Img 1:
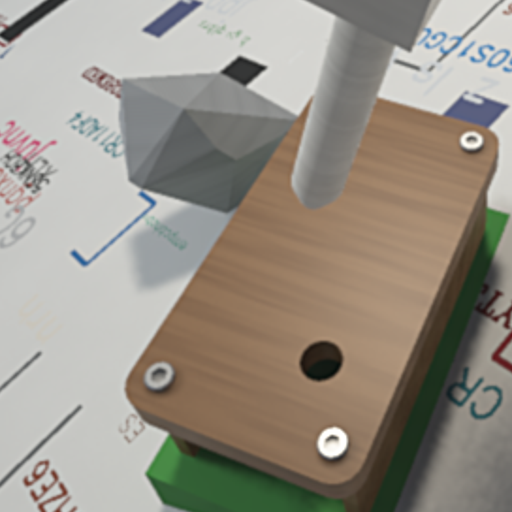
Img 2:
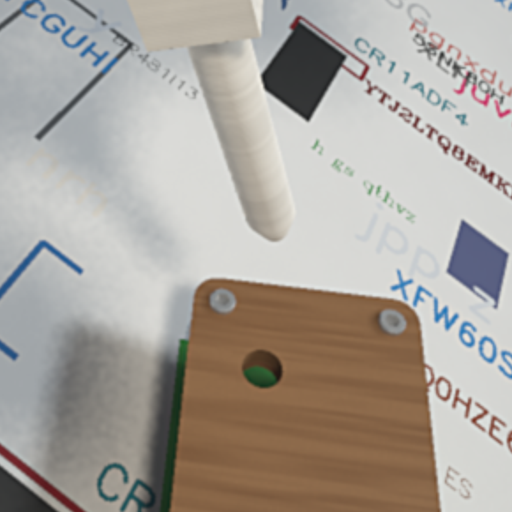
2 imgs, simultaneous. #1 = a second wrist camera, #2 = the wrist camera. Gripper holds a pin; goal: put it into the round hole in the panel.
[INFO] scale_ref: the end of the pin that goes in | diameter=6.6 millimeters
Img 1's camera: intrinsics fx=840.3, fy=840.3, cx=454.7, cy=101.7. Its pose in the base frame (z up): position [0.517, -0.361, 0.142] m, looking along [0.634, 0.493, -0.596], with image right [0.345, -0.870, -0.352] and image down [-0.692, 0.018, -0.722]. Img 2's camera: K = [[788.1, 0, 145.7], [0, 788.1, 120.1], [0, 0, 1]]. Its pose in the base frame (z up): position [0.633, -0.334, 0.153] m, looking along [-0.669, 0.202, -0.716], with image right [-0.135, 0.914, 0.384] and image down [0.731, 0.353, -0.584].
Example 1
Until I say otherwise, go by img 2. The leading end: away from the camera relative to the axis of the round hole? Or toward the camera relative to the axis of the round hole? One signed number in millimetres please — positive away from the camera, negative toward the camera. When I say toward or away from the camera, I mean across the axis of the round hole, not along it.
-2.6
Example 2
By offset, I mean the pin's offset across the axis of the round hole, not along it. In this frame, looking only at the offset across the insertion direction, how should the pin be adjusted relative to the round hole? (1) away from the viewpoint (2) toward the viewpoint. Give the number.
1
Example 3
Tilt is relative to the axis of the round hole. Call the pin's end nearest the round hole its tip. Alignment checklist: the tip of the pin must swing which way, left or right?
left
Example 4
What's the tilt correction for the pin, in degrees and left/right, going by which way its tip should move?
17° left
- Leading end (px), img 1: (313, 197)
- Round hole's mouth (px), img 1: (321, 360)
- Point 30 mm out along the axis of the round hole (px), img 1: (297, 265)
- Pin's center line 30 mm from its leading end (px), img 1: (359, 51)
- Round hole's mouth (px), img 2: (262, 368)
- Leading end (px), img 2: (275, 231)
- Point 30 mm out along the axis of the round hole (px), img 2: (285, 280)
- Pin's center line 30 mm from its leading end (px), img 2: (227, 73)
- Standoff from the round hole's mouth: 45.2 mm
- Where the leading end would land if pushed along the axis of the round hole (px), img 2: (242, 377)
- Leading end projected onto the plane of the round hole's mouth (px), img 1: (344, 356)
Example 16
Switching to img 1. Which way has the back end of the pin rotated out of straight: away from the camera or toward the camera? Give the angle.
Toward the camera, 10°
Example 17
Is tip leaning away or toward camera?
away
